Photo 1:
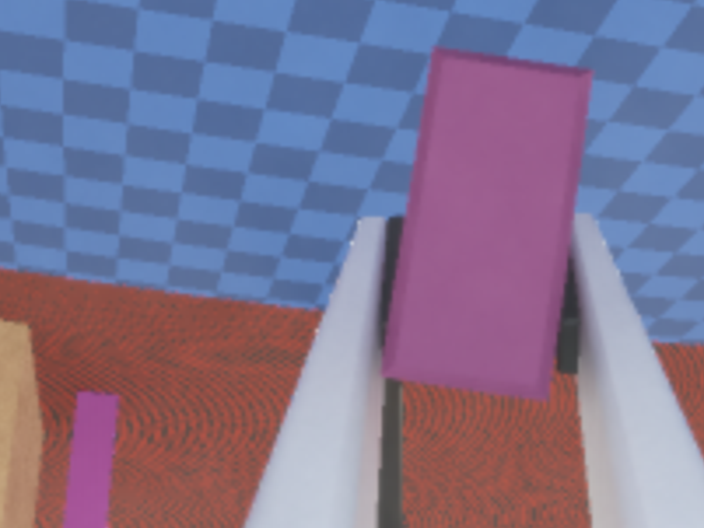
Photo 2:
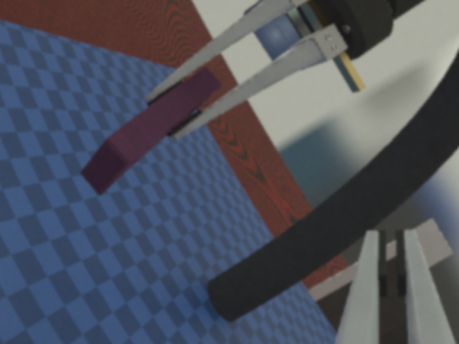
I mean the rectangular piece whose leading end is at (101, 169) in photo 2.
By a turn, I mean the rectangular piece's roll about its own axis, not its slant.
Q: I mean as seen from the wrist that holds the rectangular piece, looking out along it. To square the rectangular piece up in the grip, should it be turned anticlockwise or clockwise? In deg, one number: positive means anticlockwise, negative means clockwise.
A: 9.4
